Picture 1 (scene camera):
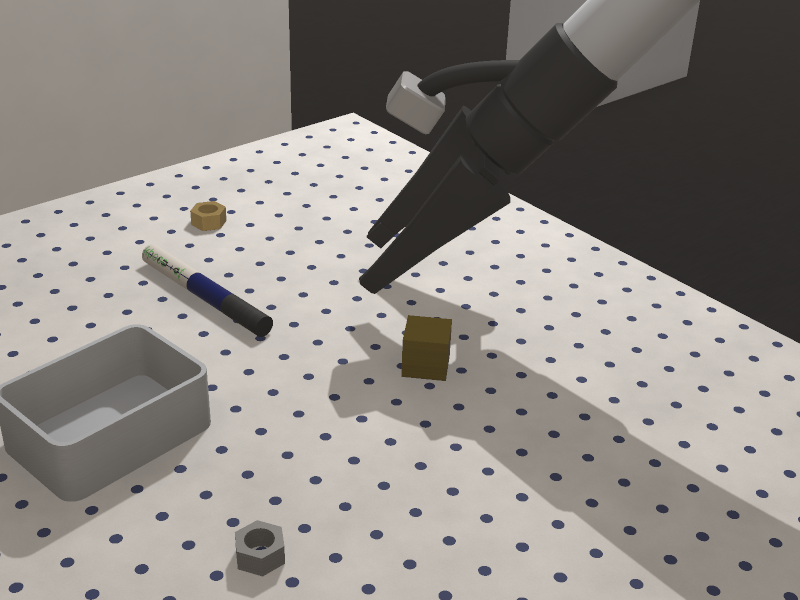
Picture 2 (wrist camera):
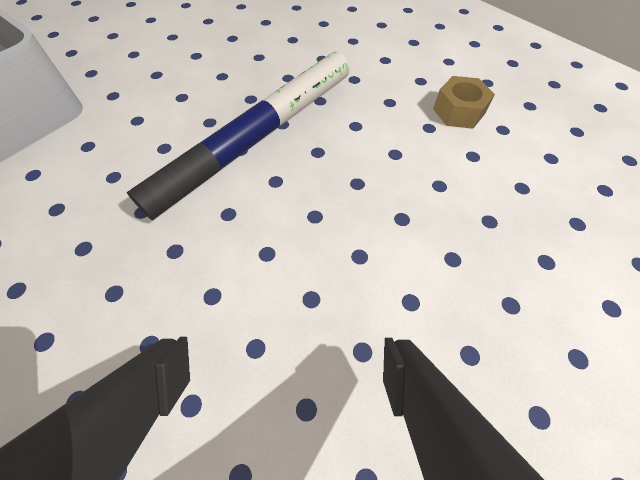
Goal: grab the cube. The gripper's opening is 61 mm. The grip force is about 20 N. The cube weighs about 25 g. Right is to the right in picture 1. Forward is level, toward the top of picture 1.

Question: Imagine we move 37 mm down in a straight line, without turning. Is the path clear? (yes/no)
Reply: no
